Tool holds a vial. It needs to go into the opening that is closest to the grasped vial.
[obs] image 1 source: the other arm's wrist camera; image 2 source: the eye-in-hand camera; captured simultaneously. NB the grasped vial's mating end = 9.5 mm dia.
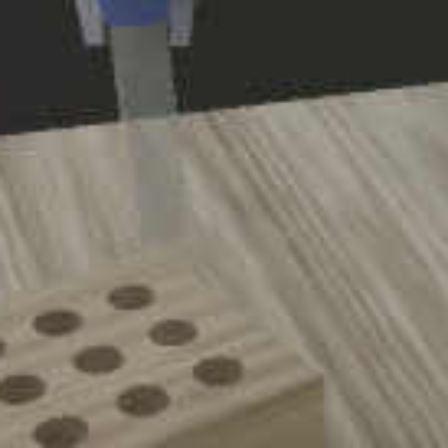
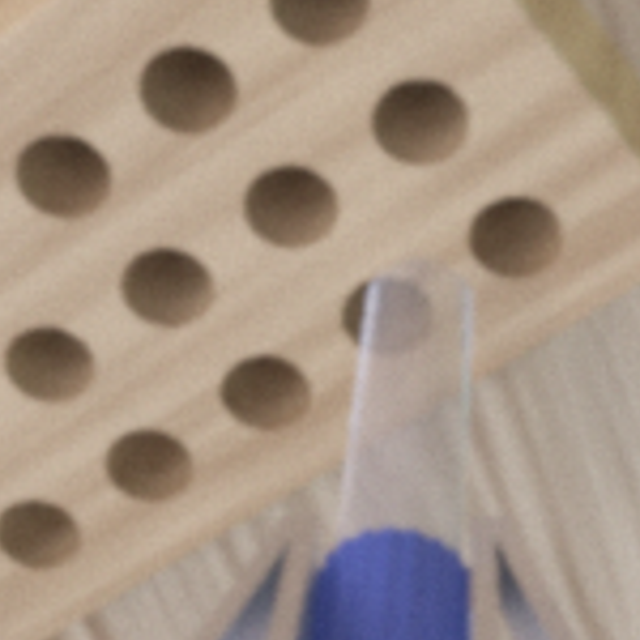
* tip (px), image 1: x=162, y=230
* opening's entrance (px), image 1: x=173, y=332
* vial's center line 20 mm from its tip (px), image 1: x=150, y=128
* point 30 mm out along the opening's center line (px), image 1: x=162, y=195
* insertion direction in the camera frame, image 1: [-0.03, 0.79, 0.62]
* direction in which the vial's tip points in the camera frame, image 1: [0.00, 0.79, 0.62]
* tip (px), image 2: x=421, y=298
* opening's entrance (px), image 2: x=420, y=122
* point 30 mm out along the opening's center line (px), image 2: x=417, y=278
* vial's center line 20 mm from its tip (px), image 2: x=409, y=427
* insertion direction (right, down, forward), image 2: [0.01, -0.48, 0.88]
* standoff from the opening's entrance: 25.3 mm
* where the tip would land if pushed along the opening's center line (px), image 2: x=423, y=165
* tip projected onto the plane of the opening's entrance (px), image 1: x=172, y=346

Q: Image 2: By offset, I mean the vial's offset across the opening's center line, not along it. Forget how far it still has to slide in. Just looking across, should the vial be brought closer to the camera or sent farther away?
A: closer

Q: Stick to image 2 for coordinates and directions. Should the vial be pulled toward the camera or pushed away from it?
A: pulled

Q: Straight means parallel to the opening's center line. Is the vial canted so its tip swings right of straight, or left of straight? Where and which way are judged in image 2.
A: Right

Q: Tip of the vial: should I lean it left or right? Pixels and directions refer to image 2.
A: Left.

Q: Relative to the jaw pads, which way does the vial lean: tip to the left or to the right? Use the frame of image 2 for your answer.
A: right

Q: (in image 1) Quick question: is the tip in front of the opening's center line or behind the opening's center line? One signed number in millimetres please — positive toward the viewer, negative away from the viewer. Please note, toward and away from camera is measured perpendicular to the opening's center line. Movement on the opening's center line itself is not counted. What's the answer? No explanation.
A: +4.9
